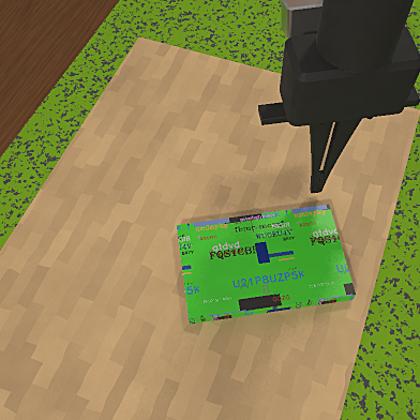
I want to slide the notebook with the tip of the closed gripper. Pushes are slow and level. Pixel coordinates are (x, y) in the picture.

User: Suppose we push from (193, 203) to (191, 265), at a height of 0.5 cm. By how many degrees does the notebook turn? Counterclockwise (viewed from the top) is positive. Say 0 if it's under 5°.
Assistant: 22
